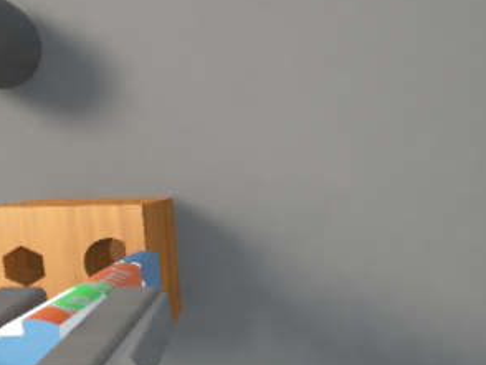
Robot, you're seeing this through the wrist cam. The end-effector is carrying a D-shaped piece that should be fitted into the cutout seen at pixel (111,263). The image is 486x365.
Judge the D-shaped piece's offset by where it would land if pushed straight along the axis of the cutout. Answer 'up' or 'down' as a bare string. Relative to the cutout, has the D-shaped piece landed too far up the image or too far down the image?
down
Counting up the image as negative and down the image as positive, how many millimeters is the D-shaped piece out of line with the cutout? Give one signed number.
+3.5 mm
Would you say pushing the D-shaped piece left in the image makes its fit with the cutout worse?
No
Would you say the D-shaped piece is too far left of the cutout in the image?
No
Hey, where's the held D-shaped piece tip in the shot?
(145, 275)
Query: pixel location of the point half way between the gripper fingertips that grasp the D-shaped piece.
(85, 312)
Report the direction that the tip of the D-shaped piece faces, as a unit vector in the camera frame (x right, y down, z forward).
[-0.12, -0.18, 0.98]
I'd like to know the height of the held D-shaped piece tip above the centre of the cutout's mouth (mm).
1.6
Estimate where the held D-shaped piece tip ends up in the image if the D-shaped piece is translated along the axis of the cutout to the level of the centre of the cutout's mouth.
(146, 274)
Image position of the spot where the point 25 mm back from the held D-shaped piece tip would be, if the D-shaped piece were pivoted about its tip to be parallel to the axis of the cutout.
(114, 300)
